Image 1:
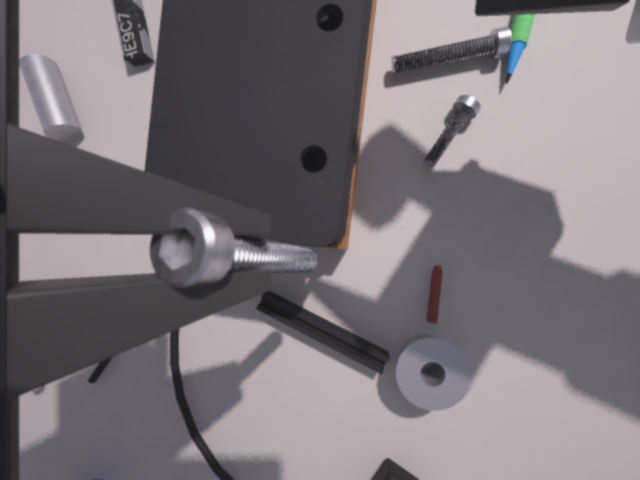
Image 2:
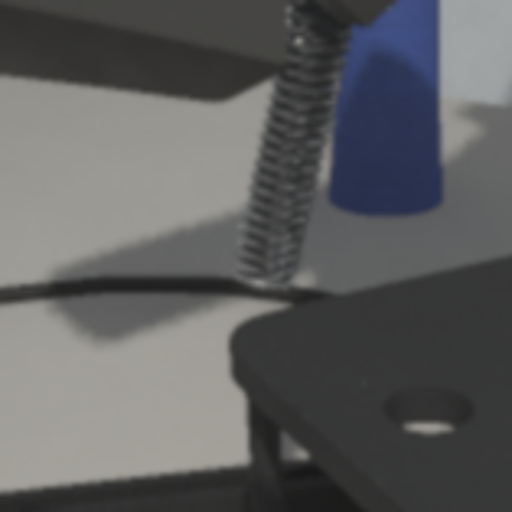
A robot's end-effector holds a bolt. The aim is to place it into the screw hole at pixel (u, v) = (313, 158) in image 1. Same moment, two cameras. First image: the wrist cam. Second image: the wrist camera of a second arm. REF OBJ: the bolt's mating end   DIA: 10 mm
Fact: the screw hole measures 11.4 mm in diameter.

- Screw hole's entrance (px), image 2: [428, 408]
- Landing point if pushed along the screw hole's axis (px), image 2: [263, 292]
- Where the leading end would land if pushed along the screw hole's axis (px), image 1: [307, 260]
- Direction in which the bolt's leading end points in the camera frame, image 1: [0.30, 0.10, 0.95]
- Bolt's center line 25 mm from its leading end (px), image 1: [277, 257]
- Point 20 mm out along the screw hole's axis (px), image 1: [304, 143]
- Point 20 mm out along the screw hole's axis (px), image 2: [433, 258]
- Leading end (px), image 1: [306, 260]
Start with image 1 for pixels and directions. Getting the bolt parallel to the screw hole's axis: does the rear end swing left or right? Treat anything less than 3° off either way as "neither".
Right
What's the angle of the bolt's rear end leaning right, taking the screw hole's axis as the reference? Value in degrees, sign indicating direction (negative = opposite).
-11
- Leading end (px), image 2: [263, 276]
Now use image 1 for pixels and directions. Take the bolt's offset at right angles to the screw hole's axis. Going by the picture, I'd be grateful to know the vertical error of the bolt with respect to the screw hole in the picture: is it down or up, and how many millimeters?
Down, 41.6 mm
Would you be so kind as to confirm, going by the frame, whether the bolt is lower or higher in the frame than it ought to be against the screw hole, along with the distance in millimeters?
Lower, 41.6 mm
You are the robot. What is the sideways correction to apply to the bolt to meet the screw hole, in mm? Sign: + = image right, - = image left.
+2.5 mm
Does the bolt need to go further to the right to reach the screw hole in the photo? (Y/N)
Y
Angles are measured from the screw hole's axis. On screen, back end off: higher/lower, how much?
Higher, 6°
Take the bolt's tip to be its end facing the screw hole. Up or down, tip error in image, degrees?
Down 6°
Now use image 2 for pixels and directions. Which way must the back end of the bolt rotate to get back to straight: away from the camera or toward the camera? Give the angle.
Toward the camera, 2°
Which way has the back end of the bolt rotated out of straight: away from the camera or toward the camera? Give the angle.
Away from the camera, 2°
